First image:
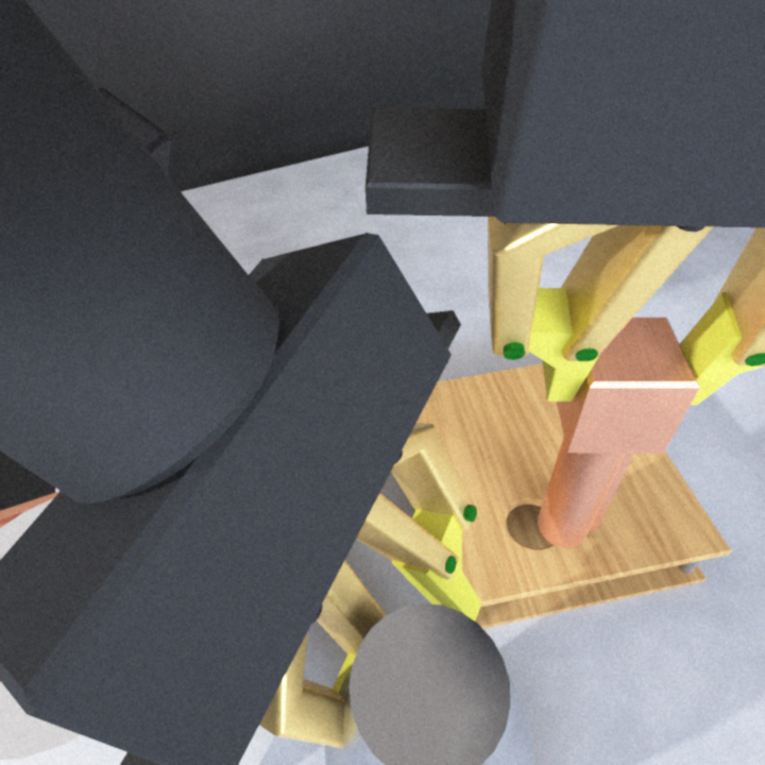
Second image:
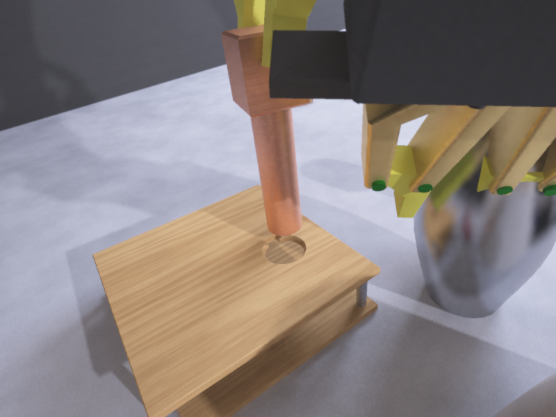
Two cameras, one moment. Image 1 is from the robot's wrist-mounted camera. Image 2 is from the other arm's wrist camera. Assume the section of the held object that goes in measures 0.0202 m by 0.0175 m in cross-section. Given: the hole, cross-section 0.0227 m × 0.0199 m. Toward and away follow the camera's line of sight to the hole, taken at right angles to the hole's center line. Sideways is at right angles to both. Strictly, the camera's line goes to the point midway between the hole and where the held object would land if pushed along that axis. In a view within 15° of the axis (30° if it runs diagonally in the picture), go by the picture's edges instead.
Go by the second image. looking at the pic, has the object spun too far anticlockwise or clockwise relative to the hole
clockwise

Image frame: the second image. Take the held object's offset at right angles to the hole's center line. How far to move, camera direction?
10 mm toward the camera.

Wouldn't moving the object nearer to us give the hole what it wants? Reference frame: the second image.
Yes

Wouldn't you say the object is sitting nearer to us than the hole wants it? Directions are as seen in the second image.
No

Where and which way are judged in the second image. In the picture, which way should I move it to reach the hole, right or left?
left
